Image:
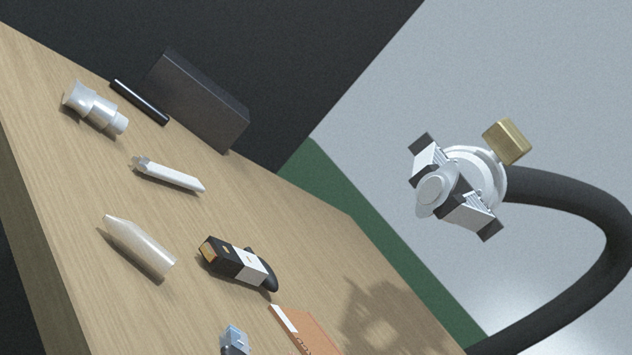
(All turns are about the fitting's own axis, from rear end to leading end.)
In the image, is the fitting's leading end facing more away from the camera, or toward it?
toward
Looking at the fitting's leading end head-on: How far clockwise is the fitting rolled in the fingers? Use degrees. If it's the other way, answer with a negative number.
-18
